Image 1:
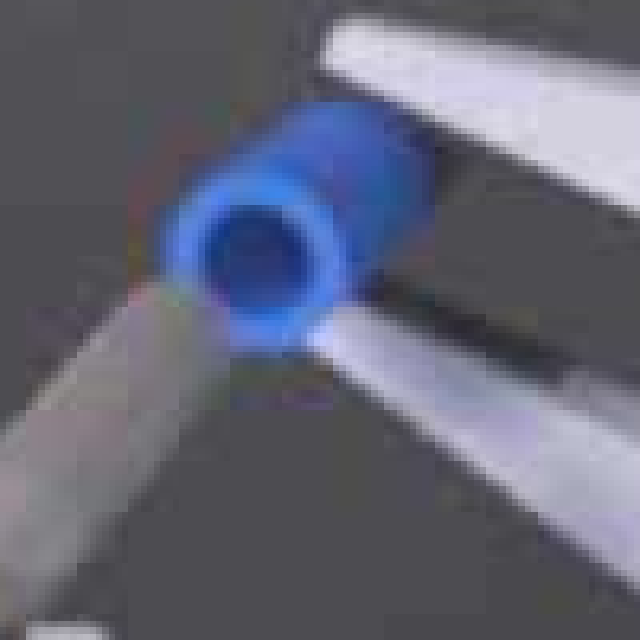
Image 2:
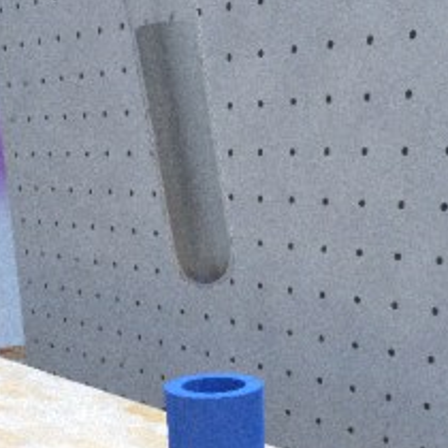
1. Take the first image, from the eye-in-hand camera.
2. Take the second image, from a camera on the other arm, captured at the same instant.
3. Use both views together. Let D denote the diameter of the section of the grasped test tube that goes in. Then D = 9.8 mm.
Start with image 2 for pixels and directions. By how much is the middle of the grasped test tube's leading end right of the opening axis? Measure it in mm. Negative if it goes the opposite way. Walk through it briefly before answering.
Leading end at (209, 288), opening at (213, 384)
Gap along the axis ≈ 15.6 mm
Pushed straight in, it lands at (214, 384)
Its miss has a component of 0.4 px right
Scale that way ≈ 6.13 px/mm
Offset = 0.4 / 6.13 = 0.1 mm
Answer: 0.1
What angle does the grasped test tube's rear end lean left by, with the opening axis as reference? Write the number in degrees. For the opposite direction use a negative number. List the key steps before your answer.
Leading end at (209, 288)
30 mm back along its center line: (172, 73)
If it were straight, that would be at (198, 72)
The difference has a component of 25.4 px left
At about 7.13 px/mm, that's 25.4 / 7.13 = 3.6 mm
Its rear end leans asin(3.6 / 30) = 7° that way, so its leading end points right
Answer: 7
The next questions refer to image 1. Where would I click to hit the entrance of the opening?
(255, 263)
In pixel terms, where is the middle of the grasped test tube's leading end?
(197, 314)
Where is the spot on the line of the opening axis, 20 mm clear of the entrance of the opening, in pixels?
(179, 332)
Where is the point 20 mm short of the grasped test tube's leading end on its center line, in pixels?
(105, 423)
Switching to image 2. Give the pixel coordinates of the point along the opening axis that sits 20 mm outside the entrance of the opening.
(207, 258)
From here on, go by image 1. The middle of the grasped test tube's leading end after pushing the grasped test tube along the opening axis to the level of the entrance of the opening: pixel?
(256, 262)
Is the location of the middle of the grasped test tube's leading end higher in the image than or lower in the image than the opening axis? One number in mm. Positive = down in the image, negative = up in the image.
-0.1
